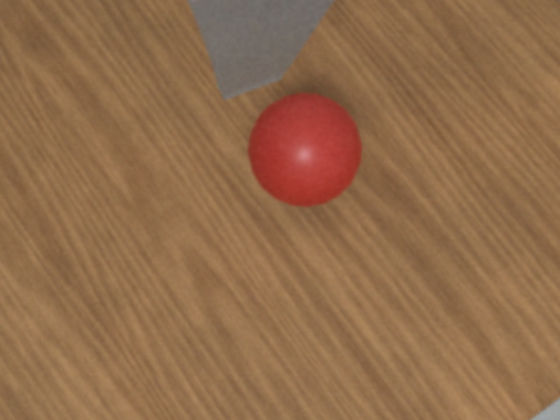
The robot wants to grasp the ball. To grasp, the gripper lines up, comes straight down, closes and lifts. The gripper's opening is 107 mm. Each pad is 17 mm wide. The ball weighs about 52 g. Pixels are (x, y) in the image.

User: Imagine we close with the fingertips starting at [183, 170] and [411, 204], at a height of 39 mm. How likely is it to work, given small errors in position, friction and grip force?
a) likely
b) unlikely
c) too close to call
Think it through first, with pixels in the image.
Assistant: Way in: clear.
The fingers overlap it by 10 mm from their tips.
They meet a corner or a slope.
That's too steep for friction to hold.
Answer: b
